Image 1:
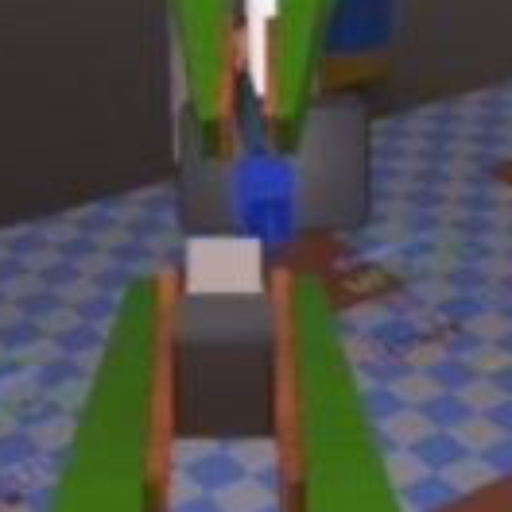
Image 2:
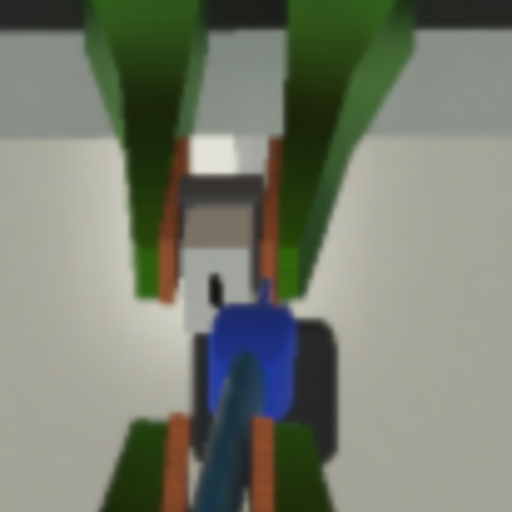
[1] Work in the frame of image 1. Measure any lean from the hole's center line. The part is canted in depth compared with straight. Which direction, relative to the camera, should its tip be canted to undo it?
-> Away from the camera
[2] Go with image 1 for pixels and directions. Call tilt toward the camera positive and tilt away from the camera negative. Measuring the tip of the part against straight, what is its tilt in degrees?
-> +6°
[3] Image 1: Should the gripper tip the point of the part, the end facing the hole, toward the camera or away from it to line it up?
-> Away from it
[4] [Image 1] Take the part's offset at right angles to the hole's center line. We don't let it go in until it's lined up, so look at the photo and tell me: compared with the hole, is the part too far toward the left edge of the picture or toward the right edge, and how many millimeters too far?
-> Toward the right edge, 7.4 mm
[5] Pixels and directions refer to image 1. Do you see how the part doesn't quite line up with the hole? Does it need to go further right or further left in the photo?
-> It needs to go further left.
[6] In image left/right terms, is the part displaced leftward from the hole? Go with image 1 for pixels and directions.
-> No
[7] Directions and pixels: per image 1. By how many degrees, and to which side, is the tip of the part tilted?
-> 3° to the right
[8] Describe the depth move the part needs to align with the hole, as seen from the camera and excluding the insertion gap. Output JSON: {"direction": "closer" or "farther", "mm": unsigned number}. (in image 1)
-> {"direction": "closer", "mm": 9.6}
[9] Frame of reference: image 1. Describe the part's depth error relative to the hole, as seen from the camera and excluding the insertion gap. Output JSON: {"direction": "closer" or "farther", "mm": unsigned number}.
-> {"direction": "farther", "mm": 9.6}
